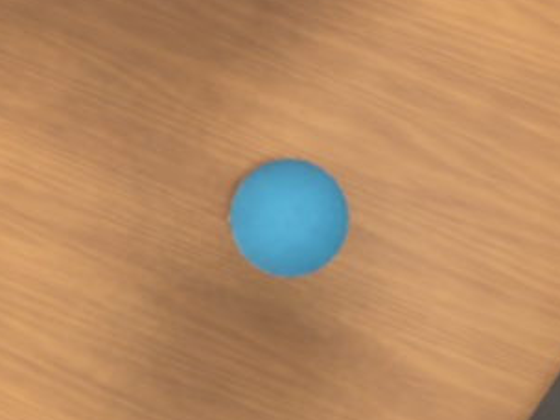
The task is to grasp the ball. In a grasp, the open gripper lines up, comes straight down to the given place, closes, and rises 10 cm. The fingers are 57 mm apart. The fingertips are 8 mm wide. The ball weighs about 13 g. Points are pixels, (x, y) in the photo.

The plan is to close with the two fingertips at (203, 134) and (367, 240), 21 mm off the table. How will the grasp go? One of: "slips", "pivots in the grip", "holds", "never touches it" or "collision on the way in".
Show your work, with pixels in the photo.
Way in: clear.
The fingers overlap it by 14 mm from their tips.
Width at the pads: 32 mm
Once gripped, the pads press on it about 15° from head-on.
Weight: about 13 g
Center of mass: (289, 217), 7 mm horizontally from the middle of where it's gripped
The pads can hold that.
Answer: holds
